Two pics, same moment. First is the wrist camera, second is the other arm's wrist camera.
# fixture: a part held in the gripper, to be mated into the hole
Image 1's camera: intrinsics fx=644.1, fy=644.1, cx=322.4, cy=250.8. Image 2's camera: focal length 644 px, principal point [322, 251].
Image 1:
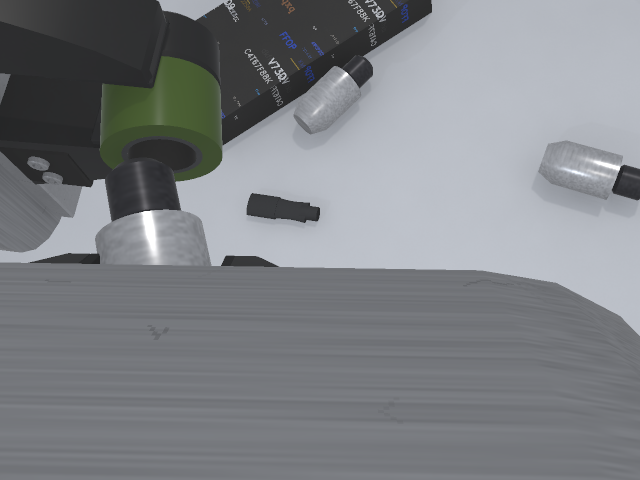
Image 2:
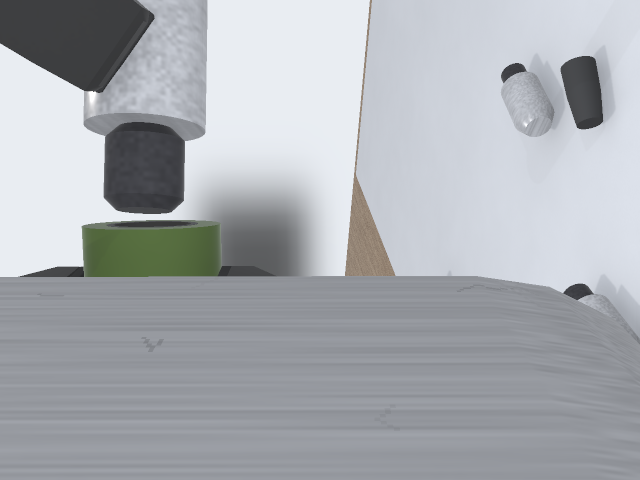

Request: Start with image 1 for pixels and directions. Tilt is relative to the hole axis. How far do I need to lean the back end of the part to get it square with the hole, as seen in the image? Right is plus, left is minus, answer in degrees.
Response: -10°
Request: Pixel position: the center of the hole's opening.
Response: [162, 155]
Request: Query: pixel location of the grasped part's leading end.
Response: [138, 169]
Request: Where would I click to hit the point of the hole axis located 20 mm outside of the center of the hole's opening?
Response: [162, 250]
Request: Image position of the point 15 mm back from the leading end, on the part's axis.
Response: [151, 238]
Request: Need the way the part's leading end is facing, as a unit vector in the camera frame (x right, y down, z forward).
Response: [-0.25, -0.91, 0.32]
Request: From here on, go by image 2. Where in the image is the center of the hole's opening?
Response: [153, 224]
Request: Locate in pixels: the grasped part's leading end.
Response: [144, 210]
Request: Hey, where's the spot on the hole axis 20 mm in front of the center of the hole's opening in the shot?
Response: [149, 109]
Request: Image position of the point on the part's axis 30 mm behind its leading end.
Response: [147, 37]
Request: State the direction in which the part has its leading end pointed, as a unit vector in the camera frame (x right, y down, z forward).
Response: [0.00, 1.00, -0.06]
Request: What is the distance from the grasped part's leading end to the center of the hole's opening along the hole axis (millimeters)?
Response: 3 mm
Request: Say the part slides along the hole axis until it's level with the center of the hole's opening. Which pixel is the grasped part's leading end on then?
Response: [144, 226]
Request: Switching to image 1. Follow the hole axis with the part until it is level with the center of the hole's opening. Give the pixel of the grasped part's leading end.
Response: [138, 157]
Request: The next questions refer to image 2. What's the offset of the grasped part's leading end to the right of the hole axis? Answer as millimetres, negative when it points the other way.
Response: -1
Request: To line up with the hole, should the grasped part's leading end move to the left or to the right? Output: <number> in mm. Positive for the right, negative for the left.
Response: +1
